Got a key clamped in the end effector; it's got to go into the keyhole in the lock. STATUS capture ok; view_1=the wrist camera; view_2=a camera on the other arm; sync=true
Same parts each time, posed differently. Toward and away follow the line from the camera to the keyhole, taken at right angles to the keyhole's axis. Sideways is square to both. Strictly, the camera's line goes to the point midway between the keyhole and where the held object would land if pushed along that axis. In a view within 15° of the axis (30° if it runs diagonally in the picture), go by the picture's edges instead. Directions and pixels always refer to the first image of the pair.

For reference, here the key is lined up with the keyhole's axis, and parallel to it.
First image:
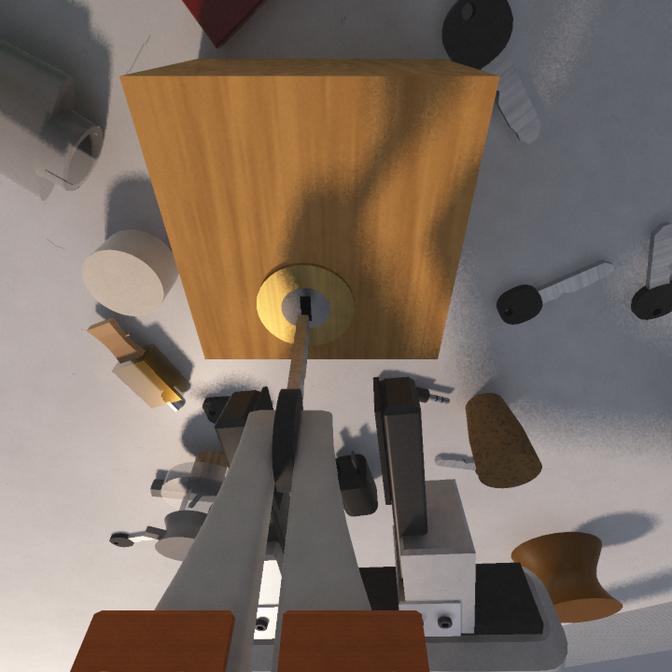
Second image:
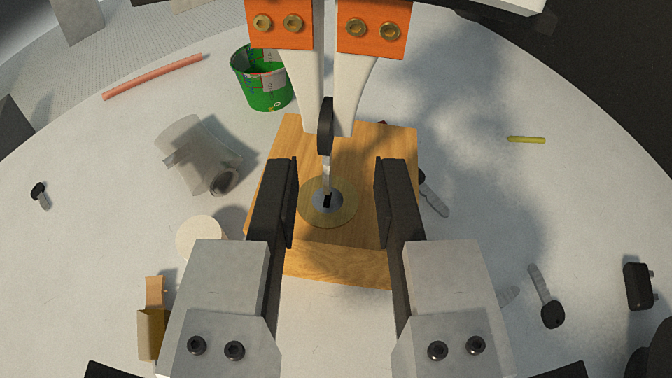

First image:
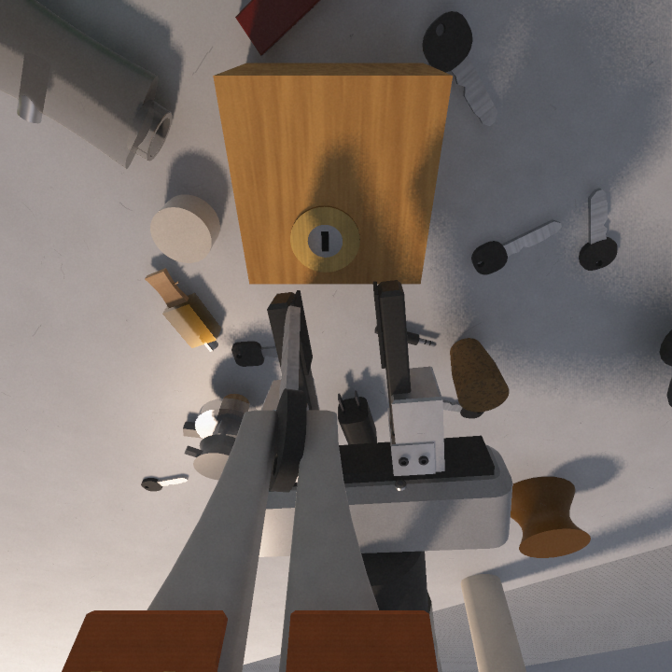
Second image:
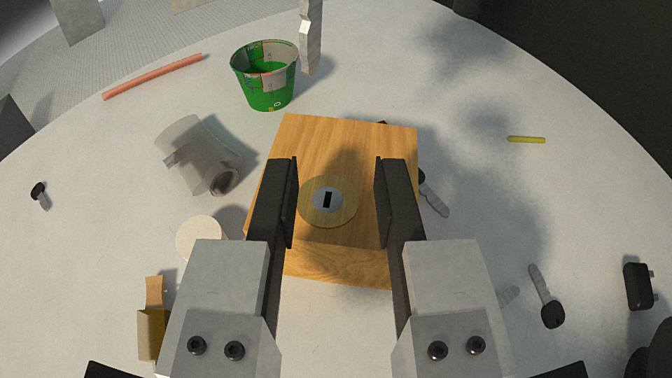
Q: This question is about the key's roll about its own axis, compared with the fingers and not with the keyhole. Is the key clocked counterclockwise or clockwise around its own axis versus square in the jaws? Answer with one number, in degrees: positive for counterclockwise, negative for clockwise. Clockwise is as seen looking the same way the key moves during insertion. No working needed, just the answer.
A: -18.1

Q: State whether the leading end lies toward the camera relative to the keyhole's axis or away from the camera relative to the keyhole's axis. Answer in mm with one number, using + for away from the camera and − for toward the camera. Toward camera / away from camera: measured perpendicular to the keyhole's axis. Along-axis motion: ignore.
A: -6.8
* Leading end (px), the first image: (292, 310)
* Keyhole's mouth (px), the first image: (325, 241)
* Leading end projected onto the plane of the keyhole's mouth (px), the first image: (307, 223)

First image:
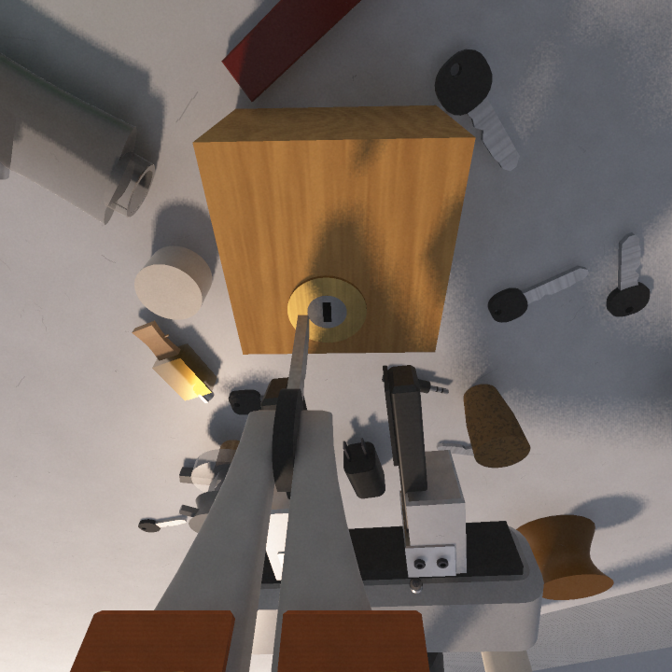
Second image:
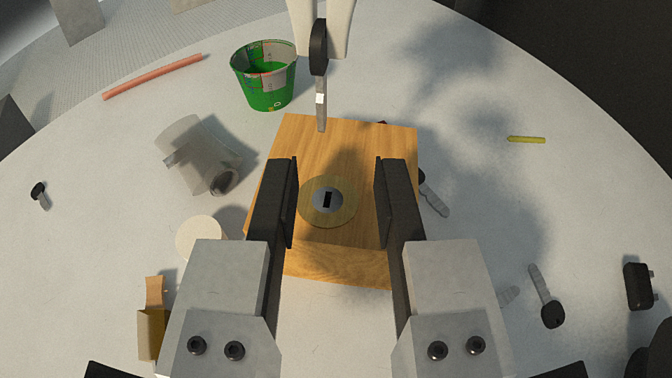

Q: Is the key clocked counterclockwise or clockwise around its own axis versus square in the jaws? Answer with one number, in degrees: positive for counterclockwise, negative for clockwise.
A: 0.0

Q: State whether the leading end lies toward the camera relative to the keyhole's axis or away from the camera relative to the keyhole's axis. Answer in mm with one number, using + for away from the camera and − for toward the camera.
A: -15.7
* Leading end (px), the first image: (304, 320)
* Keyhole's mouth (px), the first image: (327, 312)
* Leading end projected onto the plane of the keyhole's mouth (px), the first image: (310, 272)

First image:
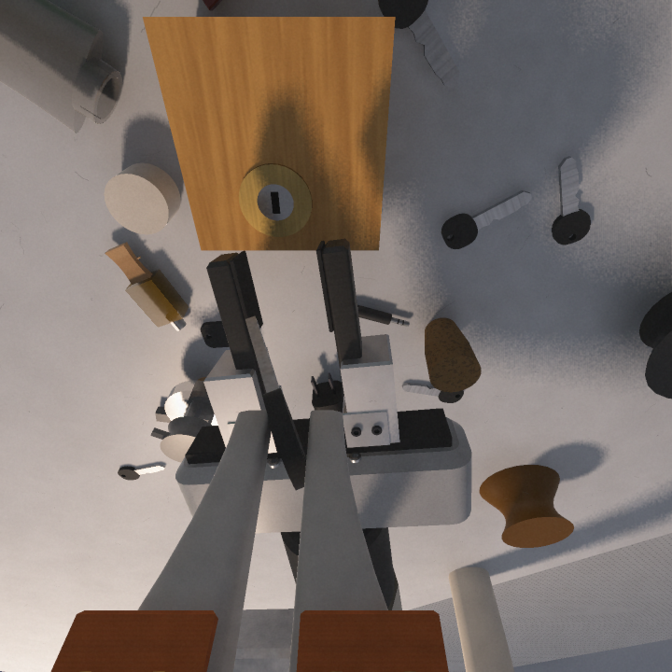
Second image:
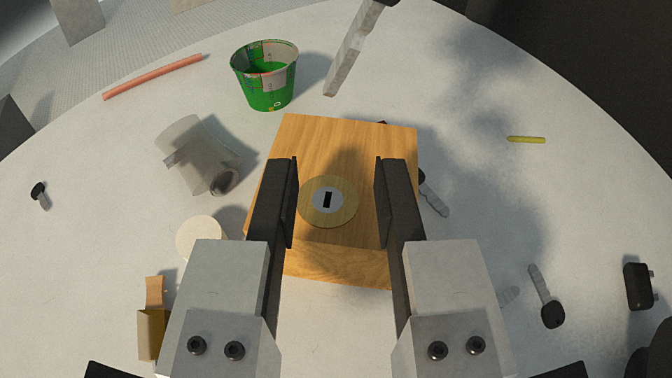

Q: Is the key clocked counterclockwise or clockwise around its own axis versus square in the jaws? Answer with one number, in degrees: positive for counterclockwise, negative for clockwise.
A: 8.2

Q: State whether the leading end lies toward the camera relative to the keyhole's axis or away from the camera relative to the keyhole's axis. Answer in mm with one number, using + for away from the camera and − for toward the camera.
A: 7.9
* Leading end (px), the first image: (252, 322)
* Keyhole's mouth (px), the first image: (275, 202)
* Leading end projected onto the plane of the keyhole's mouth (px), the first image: (281, 225)
